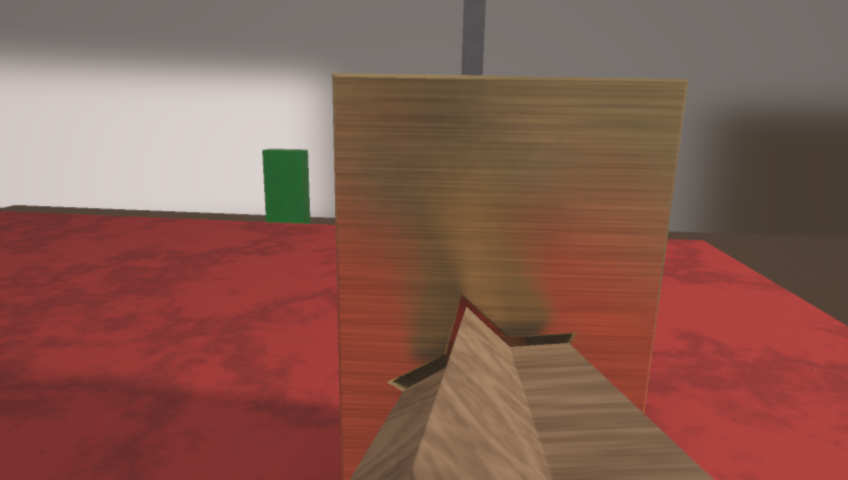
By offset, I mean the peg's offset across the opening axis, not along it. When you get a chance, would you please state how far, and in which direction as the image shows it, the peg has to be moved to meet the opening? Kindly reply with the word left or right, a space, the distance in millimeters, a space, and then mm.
left 0.8 mm

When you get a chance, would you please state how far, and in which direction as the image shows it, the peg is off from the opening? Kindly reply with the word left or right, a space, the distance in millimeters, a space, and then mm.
right 0.8 mm

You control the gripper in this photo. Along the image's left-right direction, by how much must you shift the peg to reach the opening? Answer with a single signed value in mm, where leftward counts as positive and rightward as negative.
+0.8 mm

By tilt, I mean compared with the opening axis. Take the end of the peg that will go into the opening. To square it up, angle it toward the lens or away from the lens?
Toward the lens

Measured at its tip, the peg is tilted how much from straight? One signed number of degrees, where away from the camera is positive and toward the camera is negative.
+17°

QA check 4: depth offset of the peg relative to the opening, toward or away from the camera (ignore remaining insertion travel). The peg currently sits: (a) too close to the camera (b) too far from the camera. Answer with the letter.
a

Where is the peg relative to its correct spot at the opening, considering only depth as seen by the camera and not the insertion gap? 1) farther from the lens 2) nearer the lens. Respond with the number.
2
